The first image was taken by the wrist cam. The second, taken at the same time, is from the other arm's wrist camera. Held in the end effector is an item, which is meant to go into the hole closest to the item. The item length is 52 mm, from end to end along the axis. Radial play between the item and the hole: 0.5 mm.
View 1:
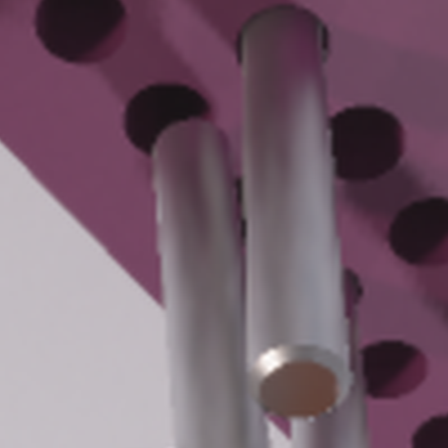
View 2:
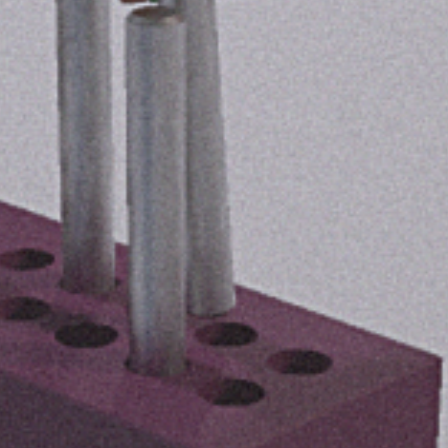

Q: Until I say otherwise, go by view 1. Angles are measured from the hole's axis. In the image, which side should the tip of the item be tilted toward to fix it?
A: Right
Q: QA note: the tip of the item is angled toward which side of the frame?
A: Left
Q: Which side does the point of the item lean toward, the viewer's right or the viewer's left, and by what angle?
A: The viewer's left, 4°
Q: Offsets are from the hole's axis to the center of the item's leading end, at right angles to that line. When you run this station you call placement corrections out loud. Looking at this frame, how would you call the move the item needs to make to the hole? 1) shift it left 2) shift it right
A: 1
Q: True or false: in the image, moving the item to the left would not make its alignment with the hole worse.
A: True
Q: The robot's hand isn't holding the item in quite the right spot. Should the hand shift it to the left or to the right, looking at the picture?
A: It should shift it to the left.
